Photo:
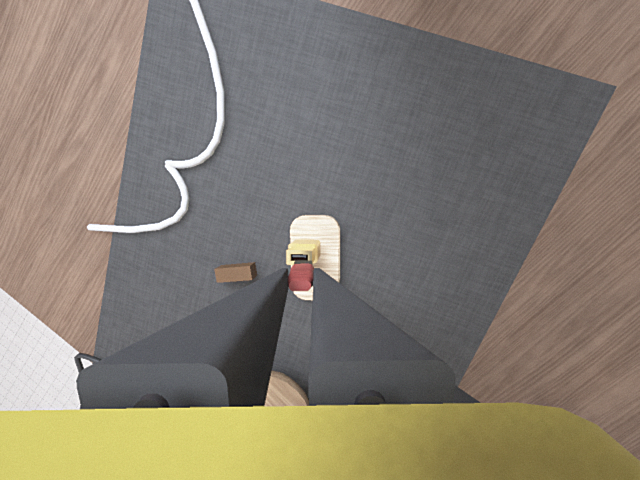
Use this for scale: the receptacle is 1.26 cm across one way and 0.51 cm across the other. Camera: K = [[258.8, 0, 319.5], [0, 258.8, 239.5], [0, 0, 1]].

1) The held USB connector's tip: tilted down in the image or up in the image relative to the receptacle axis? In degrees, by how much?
1.4 degrees up

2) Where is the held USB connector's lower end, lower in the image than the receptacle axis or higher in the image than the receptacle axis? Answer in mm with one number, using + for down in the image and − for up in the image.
+1.9

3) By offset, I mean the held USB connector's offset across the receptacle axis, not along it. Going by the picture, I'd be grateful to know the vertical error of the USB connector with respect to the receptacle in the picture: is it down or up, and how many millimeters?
Down, 1.9 mm

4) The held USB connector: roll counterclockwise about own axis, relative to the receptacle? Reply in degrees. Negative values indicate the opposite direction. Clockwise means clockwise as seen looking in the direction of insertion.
-0.1

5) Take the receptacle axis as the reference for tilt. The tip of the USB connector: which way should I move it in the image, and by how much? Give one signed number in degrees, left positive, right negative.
-8.5°

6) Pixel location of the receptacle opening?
(299, 257)

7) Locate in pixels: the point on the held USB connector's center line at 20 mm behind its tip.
(301, 273)

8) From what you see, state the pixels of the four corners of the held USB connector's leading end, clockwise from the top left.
(294, 260), (312, 260), (312, 266), (294, 266)

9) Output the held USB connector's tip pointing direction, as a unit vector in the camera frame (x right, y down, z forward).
[-0.01, -0.20, 0.98]

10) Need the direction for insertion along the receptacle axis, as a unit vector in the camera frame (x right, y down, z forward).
[0.13, -0.18, 0.98]

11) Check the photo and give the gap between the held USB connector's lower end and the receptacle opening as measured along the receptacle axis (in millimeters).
8.4

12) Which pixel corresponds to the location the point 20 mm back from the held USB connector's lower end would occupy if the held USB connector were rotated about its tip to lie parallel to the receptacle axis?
(297, 272)

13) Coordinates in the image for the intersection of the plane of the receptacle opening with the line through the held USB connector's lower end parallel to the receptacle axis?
(305, 260)

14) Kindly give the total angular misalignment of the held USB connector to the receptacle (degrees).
8.6
